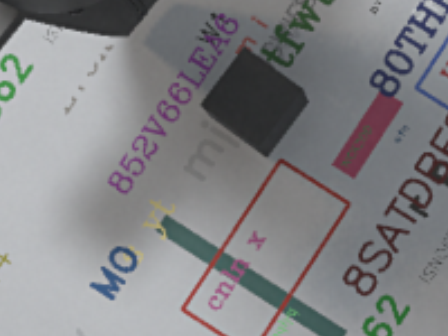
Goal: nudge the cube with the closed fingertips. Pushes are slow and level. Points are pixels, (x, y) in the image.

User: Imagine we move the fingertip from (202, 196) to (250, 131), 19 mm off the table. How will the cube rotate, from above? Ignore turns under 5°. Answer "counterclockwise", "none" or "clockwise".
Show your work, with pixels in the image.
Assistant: In the image, it goes mostly up.
The center of mass is at (255, 103). Projected to the push's height, it's at (253, 99).
The push's line passes right of the center of mass.
Pushing up, right of the center of mass, turns it counterclockwise.
Answer: counterclockwise
